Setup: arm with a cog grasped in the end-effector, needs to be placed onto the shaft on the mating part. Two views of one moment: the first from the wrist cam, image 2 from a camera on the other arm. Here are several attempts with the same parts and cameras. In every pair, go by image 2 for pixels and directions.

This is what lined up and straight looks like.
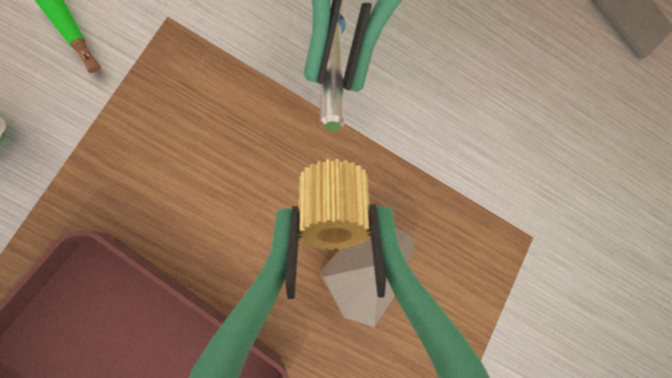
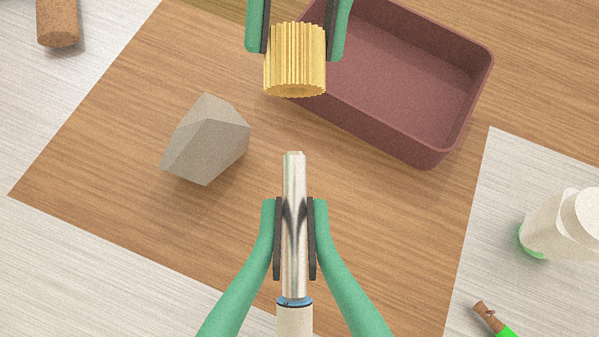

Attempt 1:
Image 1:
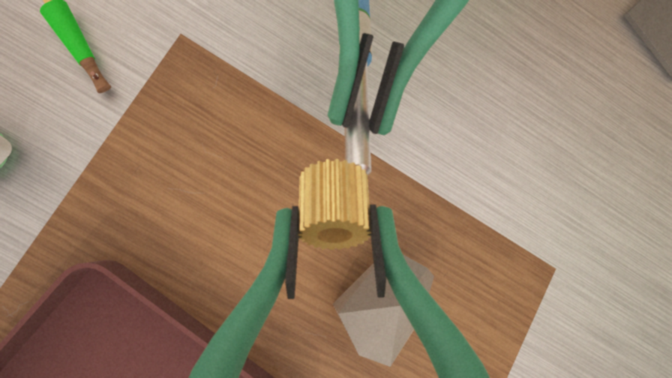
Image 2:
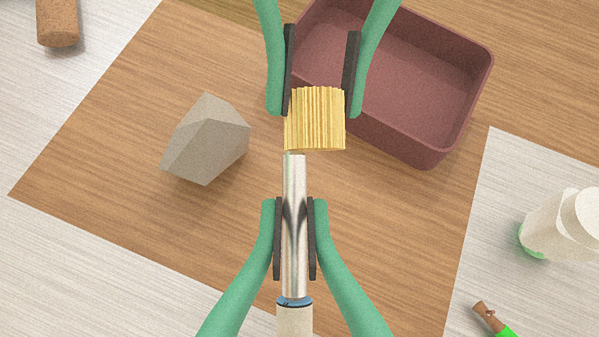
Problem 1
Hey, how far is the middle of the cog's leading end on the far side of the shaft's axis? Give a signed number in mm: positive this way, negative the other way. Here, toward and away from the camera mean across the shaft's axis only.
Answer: +4
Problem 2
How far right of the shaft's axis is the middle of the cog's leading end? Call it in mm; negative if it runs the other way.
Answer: +8
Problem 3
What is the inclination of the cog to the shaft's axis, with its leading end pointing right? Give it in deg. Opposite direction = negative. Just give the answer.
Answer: +1
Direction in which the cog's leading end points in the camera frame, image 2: [0.02, 1.00, 0.00]
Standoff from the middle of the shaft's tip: 1 mm

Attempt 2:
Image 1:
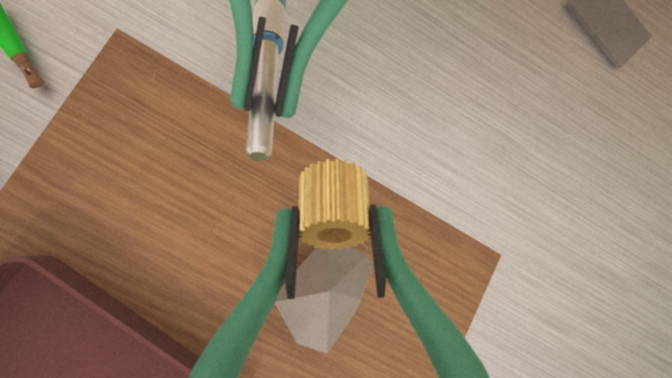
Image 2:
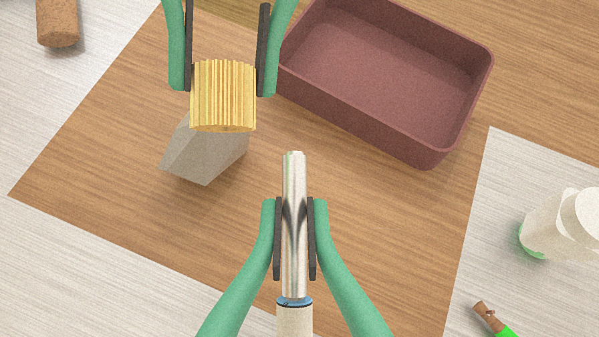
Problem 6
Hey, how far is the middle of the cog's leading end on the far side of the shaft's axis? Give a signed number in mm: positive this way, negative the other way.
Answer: -4
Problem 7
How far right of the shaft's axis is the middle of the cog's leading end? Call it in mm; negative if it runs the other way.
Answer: -27
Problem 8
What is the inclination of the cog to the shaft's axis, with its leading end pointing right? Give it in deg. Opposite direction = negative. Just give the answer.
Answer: 0
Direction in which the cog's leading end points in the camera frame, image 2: [0.00, 1.00, -0.01]
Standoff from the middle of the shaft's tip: 8 mm
